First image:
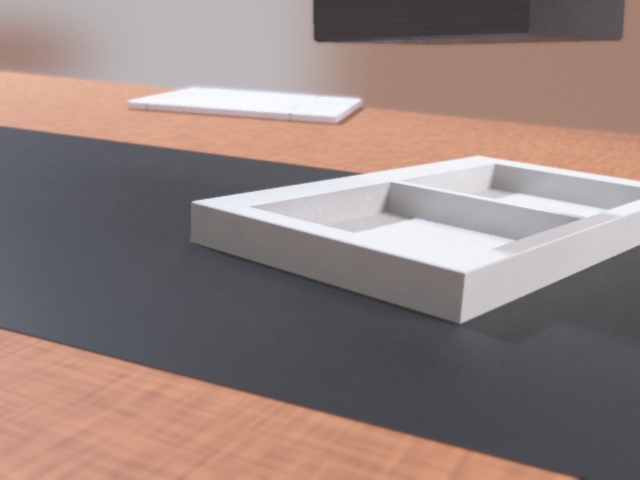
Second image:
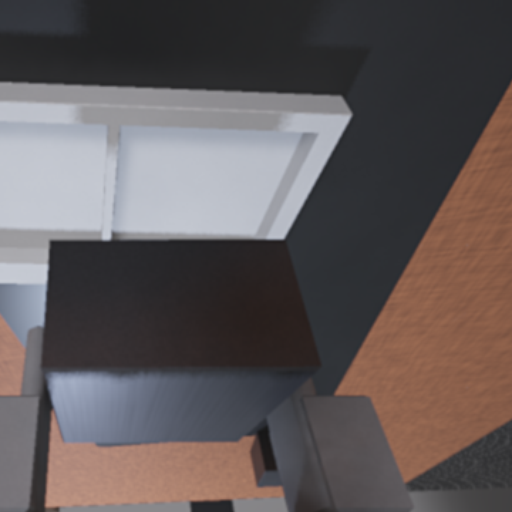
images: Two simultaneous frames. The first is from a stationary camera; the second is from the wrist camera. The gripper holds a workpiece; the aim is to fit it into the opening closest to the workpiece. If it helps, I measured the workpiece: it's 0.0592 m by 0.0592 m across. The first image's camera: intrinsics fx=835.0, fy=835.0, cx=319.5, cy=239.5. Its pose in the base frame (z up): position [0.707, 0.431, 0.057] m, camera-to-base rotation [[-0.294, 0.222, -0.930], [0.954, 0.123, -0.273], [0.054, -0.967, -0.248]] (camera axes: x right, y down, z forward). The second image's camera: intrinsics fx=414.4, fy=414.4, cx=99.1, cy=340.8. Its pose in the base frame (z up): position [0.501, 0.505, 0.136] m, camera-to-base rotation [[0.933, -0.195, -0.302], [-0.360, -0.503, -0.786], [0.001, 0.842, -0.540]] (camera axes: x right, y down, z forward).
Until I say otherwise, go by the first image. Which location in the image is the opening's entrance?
[418, 212]

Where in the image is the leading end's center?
[471, 41]

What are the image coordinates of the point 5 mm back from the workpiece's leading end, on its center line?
[471, 22]

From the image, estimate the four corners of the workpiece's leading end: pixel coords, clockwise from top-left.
[317, 42], [527, 36], [618, 40], [432, 45]

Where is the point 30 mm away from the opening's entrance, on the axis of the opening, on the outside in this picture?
[428, 95]

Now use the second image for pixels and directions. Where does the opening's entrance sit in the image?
[196, 210]

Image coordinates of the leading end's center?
[153, 302]

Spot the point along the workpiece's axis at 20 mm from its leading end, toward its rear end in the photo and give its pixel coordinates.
[158, 360]

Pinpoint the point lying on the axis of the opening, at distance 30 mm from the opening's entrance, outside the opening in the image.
[208, 270]

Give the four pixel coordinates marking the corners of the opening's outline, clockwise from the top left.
[119, 125], [319, 132], [250, 269], [108, 266]

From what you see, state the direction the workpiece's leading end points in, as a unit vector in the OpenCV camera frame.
[-0.01, -0.88, 0.47]

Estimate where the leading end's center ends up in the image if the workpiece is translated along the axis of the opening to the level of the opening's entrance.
[145, 209]

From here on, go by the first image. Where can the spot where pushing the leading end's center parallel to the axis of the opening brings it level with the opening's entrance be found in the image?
[455, 203]

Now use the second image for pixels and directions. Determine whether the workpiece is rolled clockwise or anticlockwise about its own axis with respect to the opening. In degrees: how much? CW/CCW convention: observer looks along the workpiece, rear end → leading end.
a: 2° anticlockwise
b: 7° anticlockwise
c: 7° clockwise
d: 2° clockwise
a

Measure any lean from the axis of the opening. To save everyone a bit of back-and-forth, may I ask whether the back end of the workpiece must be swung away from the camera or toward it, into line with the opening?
Toward

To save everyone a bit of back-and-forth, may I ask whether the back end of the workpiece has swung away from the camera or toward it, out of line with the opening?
Away

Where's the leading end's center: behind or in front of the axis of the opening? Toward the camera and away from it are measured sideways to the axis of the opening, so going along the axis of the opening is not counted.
in front

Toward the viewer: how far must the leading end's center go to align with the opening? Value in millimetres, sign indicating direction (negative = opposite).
-5.1

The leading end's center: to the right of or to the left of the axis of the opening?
left

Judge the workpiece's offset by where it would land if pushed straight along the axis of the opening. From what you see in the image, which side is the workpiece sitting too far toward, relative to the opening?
The left

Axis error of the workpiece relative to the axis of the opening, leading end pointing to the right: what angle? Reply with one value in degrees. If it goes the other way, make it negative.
1

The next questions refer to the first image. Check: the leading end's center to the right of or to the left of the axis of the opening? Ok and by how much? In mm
right, 9.7 mm

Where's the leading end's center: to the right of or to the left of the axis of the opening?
right
